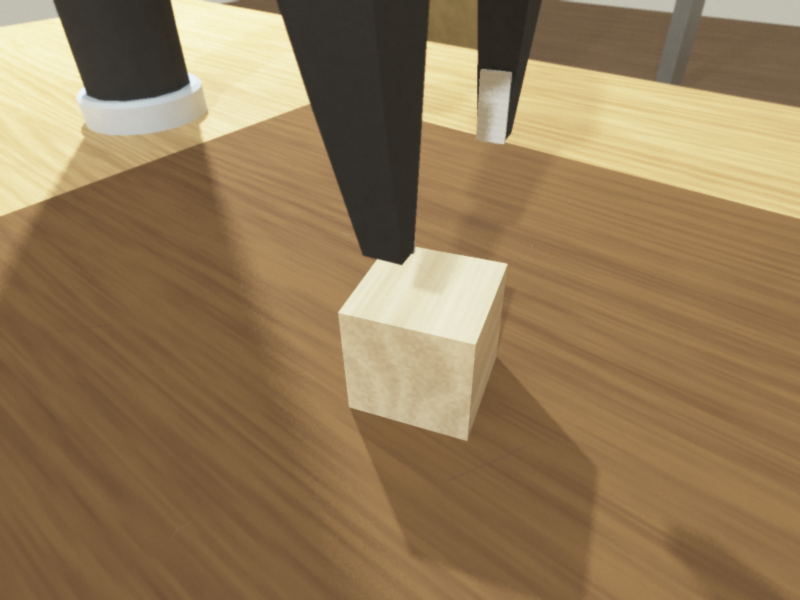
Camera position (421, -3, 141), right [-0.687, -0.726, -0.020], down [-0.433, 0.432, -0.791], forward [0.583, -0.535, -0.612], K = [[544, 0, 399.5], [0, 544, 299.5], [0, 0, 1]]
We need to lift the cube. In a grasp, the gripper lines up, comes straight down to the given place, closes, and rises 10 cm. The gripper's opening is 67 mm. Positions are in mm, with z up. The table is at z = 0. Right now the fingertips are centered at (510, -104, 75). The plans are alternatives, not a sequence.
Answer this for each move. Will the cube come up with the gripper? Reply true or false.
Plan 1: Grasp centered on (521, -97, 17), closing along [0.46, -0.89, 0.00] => true
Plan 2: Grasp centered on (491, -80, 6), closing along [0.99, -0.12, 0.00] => false
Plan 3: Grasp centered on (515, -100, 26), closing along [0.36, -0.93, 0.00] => true
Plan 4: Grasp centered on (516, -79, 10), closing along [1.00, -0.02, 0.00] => false
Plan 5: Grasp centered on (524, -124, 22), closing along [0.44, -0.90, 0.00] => false
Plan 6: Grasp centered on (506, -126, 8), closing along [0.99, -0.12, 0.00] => false
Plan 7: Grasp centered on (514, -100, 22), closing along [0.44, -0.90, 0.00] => true
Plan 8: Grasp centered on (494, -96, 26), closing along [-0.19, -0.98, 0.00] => false
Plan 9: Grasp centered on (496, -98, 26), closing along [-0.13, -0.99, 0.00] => false
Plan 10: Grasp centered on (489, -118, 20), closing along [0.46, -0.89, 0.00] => false
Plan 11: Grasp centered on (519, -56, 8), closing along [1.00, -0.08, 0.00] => false
